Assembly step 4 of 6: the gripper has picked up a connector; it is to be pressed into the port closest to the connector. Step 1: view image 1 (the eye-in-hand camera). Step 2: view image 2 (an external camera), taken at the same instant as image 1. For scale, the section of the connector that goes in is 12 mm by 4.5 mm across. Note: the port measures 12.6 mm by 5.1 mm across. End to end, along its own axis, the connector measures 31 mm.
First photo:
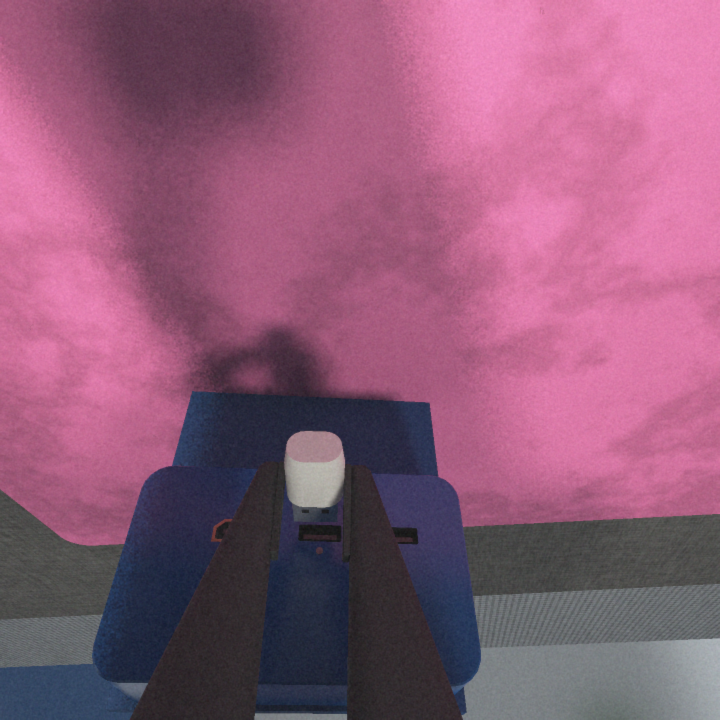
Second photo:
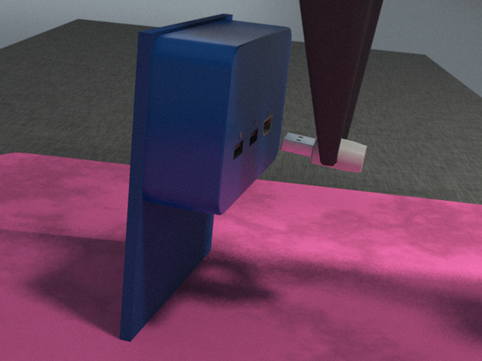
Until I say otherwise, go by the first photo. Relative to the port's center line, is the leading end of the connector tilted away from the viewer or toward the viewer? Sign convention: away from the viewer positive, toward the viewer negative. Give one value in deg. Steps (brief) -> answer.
Leading end at (315, 514)
30 mm back along its center line: (314, 448)
If it were straight, that would be at (318, 457)
The difference has a component of 8.8 px away from the viewer
At about 3.65 px/mm, that's 8.8 / 3.65 = 2.4 mm
Its back end leans asin(2.4 / 30) = 5° that way, so its leading end points toward the viewer
=> -5
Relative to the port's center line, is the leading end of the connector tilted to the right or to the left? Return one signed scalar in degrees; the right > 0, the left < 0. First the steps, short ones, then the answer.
Leading end at (315, 514)
30 mm back along its center line: (314, 448)
If it were straight, that would be at (318, 457)
The difference has a component of 4.9 px to the left
At about 4.25 px/mm, that's 4.9 / 4.25 = 1.2 mm
Its back end leans asin(1.2 / 30) = 2° that way, so its leading end points to the right
=> 2
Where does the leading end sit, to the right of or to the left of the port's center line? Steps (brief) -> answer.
Leading end at (315, 514), port at (320, 533)
Gap along the axis ≈ 11.6 mm
Pushed straight in, it lands at (315, 532)
Its miss has a component of 5.0 px to the left
Scale that way ≈ 3.41 px/mm
Offset = 5.0 / 3.41 = 1.5 mm
=> Left
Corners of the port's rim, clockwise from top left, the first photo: (299, 524), (341, 525), (341, 542), (298, 540)
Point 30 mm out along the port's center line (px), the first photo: (323, 482)
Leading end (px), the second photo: (284, 141)
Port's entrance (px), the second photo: (253, 137)
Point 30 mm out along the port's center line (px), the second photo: (331, 149)
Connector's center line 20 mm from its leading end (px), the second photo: (335, 152)
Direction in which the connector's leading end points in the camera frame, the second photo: [-0.96, -0.23, 0.16]
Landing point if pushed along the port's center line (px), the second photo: (254, 136)
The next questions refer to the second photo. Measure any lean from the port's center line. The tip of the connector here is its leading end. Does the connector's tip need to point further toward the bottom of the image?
Yes
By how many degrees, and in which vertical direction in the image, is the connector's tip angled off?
4° up
